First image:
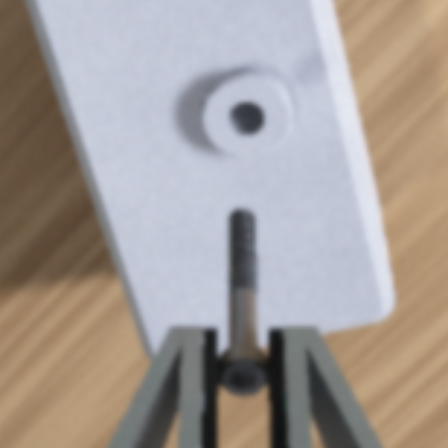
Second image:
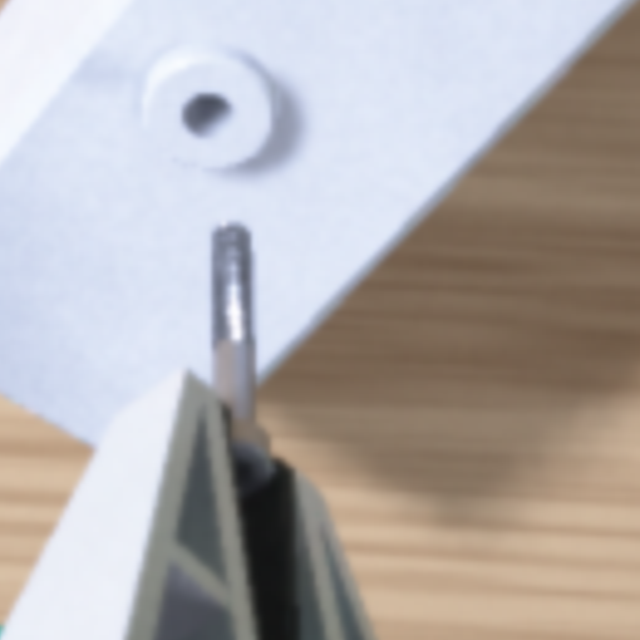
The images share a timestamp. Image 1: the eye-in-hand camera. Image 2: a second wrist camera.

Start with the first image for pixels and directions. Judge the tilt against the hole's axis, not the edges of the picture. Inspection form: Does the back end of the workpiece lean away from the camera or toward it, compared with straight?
The back end leans 5° away from the camera.
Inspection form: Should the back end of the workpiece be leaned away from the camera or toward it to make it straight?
The back end should be leaned 5° toward the camera.
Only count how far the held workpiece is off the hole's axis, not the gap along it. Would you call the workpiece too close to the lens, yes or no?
No
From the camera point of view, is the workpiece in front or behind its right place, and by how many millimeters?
Behind, 3 mm
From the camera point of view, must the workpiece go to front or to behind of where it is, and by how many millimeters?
To front, 3 mm
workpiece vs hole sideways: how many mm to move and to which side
1 mm, right
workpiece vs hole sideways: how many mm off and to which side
1 mm, left
